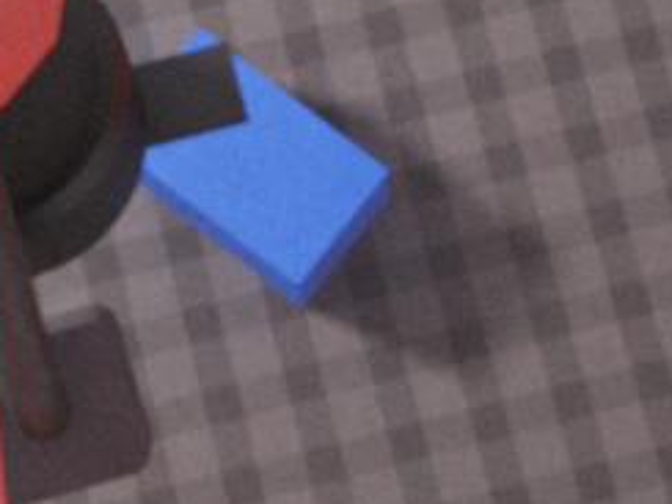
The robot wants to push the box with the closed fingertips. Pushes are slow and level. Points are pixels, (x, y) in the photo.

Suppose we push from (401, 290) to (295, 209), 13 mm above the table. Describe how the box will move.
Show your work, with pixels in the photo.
In the photo, it goes mostly left.
The center of mass is at (251, 170). Projected to the push's height, it's at (252, 176).
The push's line passes through the center of mass.
Pushing left, through the center of mass, slides it with almost no turn.
Answer: It slides along with almost no turn.
